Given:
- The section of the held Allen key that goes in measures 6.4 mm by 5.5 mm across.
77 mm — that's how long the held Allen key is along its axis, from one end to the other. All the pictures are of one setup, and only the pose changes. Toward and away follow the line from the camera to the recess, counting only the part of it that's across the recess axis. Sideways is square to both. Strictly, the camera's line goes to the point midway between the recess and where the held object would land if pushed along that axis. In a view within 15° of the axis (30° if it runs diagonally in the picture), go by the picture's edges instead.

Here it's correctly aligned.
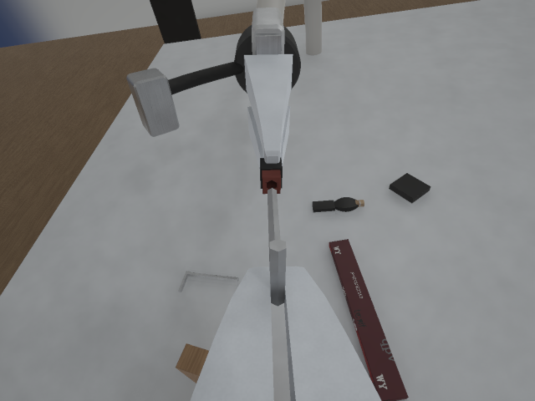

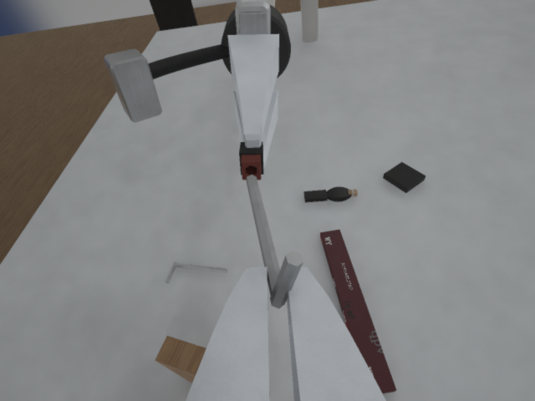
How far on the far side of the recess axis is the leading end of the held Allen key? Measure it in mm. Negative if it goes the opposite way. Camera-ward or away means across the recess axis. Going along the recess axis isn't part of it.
1
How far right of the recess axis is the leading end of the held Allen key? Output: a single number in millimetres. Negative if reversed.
0
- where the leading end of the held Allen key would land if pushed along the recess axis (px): x=251, y=173
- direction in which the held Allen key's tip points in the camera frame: [-0.19, -0.68, 0.71]

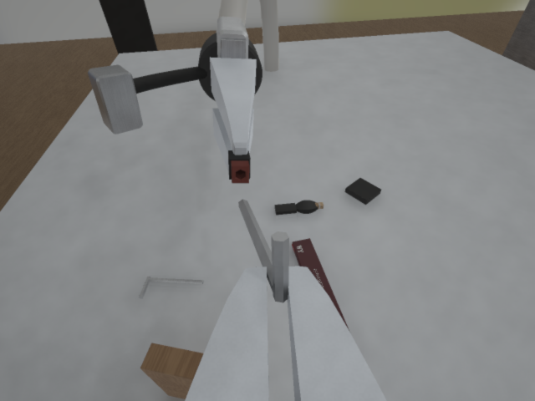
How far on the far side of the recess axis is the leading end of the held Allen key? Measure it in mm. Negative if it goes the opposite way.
9
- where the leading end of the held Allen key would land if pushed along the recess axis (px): x=240, y=187
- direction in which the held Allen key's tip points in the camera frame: [-0.27, -0.45, 0.85]

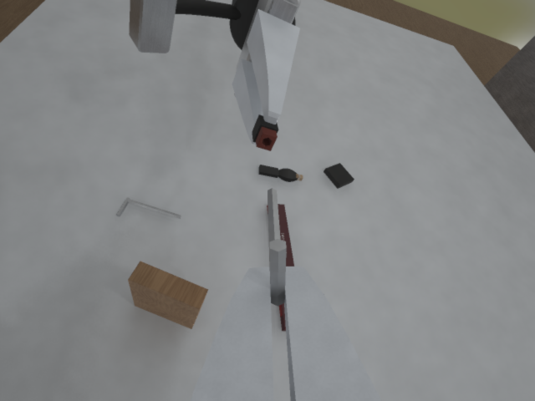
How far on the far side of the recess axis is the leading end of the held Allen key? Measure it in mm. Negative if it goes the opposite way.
4
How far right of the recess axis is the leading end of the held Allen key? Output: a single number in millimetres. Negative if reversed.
-2
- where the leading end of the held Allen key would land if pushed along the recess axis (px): x=264, y=147
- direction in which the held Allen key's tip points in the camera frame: [-0.01, -0.56, 0.83]

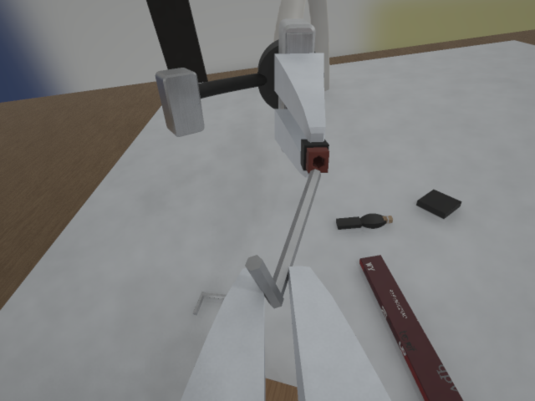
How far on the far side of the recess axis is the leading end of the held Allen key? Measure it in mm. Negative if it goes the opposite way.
3
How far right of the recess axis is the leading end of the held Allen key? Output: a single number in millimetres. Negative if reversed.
-4
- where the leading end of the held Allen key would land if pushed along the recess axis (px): x=314, y=170
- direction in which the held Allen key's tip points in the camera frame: [0.33, -0.73, 0.60]

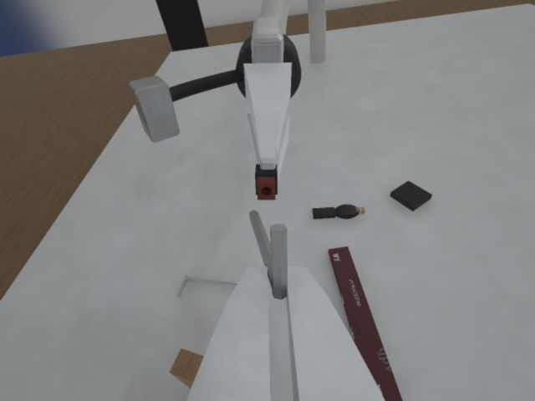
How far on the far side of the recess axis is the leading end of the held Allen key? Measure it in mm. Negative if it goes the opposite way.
11
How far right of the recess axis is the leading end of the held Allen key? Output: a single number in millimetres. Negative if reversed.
-7
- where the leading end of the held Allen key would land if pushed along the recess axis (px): x=254, y=206
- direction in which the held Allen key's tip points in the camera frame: [-0.18, -0.34, 0.92]

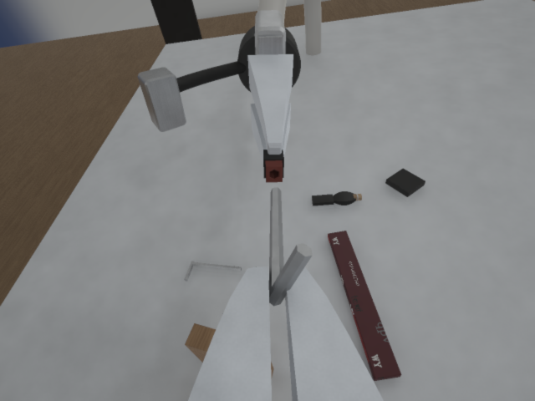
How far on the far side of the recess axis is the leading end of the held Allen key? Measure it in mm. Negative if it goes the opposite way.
-3
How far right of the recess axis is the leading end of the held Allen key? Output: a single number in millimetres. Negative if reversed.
0
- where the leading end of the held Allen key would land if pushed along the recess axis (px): x=274, y=170
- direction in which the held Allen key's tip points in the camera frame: [0.02, -0.57, 0.82]
